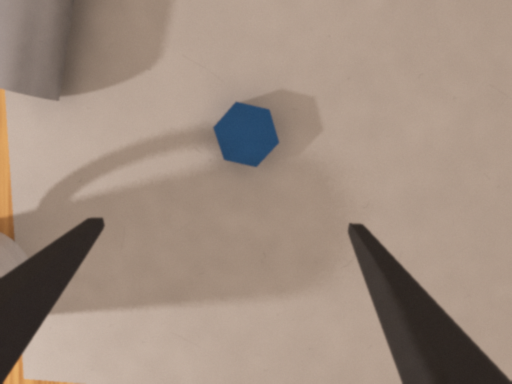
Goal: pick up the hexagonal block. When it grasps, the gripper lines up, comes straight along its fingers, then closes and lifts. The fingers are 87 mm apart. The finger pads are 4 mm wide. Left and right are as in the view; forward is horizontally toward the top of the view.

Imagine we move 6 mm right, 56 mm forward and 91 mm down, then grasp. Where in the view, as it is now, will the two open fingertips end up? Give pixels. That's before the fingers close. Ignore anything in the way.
[176, 88] and [320, 91]

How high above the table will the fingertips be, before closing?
16 mm

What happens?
The fingers miss it, and close on air.

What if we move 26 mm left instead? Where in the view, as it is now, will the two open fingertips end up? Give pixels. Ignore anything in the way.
[29, 221] and [274, 227]

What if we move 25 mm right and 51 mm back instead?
[182, 348] and [405, 353]
